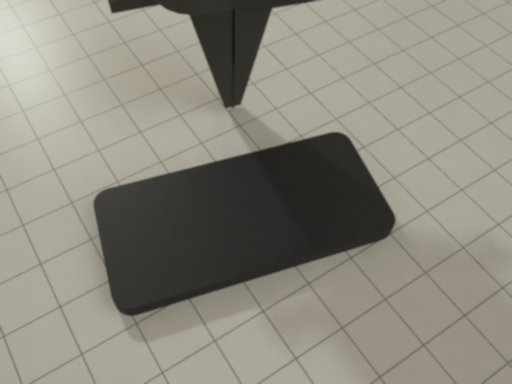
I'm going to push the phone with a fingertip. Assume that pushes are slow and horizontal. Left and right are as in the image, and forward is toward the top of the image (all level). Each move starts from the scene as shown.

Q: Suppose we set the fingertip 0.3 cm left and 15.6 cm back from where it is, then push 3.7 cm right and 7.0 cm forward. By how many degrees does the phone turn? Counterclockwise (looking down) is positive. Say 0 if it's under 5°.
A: 17

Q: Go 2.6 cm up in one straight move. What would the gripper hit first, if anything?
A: Nothing

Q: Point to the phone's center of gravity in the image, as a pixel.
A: (244, 214)

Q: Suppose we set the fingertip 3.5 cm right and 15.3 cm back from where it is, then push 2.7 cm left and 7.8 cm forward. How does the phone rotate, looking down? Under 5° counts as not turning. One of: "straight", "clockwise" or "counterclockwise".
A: straight

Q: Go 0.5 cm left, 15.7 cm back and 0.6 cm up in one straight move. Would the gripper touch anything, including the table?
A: Yes.

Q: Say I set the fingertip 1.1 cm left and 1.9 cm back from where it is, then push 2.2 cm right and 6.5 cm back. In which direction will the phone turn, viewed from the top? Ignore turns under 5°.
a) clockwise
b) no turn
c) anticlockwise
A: b

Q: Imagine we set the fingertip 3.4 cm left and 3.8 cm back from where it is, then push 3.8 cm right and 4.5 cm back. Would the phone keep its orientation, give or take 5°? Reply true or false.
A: false

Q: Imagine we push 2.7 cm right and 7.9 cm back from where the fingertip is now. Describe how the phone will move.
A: It slides, and turns clockwise by about 25° (seen from above).

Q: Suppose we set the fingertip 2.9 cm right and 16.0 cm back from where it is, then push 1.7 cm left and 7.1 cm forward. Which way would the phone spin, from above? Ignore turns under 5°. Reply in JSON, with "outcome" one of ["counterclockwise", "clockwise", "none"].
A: {"outcome": "none"}

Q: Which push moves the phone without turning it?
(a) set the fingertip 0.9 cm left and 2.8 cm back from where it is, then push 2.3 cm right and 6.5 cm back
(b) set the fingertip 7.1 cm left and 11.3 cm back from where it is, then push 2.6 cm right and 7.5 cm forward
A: (a)

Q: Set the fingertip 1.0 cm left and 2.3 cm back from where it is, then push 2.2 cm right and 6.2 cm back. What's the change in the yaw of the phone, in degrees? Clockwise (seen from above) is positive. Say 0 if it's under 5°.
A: 0

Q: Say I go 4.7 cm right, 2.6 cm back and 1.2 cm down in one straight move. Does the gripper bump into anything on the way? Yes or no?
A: Yes

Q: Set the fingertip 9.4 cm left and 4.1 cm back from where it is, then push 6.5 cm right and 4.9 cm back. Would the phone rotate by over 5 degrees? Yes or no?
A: Yes

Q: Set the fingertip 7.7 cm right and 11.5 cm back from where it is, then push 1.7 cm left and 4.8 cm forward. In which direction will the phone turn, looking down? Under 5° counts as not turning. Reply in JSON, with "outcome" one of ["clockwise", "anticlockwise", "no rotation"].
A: {"outcome": "anticlockwise"}

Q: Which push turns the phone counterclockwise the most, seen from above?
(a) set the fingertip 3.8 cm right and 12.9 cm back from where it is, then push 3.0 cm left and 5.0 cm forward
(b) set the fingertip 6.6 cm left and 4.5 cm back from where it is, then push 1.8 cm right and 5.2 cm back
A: (b)
